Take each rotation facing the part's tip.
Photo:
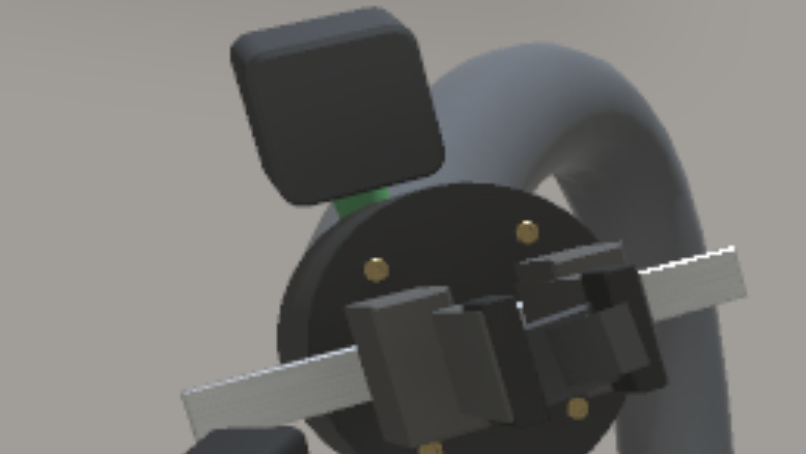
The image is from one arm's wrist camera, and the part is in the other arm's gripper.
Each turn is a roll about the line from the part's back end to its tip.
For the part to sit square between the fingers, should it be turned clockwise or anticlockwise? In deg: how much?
clockwise, 4°
